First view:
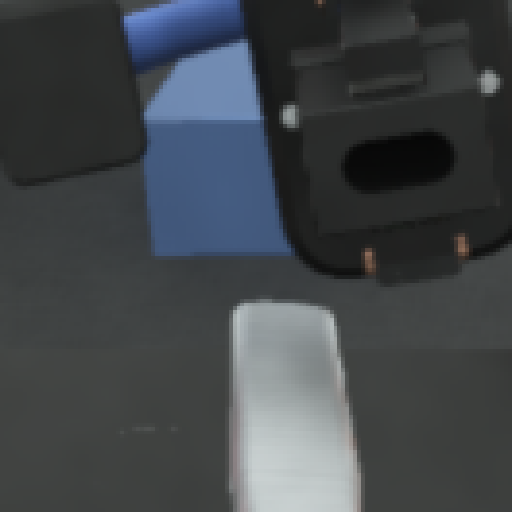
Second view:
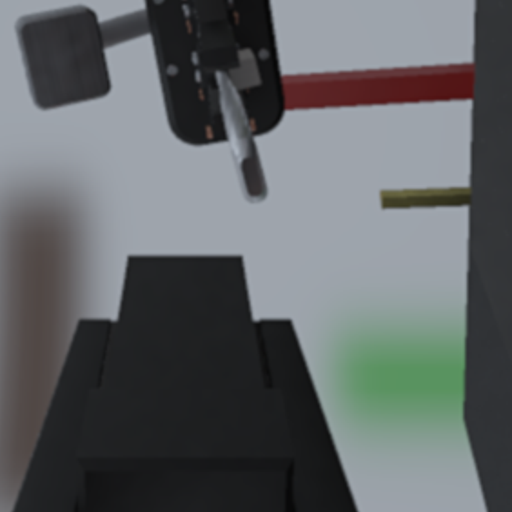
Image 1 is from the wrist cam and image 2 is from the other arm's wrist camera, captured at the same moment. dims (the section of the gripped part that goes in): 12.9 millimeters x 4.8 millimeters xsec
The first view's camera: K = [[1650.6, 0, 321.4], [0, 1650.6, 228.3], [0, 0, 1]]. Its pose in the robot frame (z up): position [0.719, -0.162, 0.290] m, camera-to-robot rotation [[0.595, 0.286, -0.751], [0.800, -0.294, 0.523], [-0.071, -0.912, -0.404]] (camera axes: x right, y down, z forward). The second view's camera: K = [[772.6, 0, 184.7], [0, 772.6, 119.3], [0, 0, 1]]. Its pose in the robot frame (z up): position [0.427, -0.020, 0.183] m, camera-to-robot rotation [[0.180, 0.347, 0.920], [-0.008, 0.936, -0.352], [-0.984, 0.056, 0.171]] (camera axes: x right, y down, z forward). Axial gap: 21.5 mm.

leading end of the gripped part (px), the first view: (282, 313)
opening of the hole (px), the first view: (398, 162)
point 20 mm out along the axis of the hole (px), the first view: (404, 198)
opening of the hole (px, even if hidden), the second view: (185, 328)
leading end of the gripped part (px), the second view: (251, 177)
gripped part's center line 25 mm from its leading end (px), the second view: (242, 143)
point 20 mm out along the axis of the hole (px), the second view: (185, 271)
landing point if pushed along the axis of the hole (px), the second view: (263, 224)
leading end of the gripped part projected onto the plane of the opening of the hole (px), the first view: (286, 265)

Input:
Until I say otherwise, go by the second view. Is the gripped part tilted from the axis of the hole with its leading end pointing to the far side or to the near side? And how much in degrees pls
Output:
3.1 deg to the near side

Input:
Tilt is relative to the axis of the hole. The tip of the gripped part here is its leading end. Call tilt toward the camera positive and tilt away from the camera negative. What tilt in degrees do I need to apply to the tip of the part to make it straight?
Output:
-3.1°

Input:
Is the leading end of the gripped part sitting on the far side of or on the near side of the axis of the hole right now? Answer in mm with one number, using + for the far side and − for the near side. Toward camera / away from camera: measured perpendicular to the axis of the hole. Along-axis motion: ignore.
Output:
-16

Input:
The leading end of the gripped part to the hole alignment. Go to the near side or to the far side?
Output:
far side

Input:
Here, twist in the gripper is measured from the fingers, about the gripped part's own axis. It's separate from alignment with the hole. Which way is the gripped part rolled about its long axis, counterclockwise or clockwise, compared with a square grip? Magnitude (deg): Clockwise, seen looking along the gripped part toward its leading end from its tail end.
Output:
5.1 deg clockwise

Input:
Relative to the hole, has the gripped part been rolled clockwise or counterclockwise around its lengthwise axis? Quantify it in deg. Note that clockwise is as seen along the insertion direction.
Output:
15.2 deg clockwise
